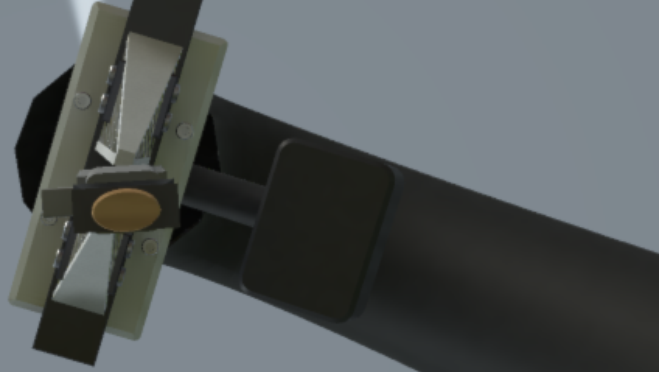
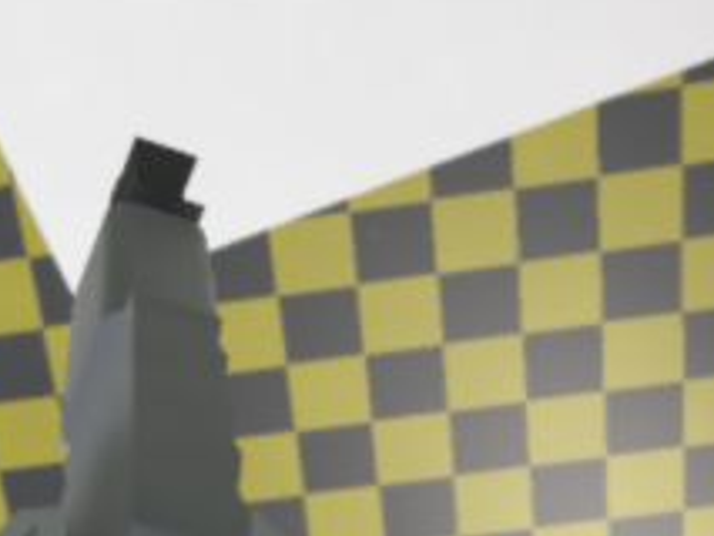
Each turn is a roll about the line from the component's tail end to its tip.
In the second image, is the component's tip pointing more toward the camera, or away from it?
Away
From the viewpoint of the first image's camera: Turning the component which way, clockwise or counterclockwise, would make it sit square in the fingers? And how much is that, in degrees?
20° clockwise
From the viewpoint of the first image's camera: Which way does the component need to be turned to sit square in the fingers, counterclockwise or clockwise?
Clockwise
